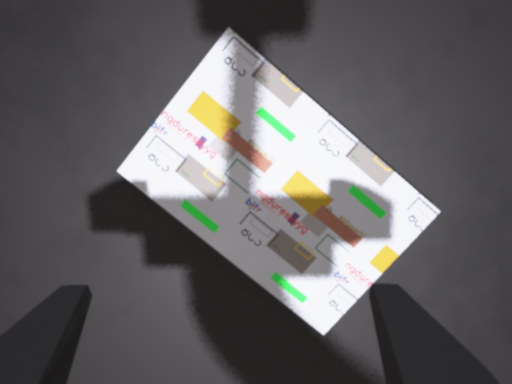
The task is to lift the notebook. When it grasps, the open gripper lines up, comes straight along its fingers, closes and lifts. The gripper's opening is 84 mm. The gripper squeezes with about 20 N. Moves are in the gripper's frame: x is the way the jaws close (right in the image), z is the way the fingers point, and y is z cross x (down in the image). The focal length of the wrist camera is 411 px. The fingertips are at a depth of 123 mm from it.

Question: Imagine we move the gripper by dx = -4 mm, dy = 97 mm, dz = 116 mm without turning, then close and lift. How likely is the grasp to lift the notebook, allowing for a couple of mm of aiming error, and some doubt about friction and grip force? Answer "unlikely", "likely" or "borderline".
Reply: unlikely

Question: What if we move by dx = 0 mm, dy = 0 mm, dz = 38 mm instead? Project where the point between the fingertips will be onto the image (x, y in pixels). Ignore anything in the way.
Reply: [235, 204]

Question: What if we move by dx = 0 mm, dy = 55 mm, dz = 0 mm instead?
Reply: [237, 376]

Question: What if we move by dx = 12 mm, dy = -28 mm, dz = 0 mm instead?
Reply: [269, 221]
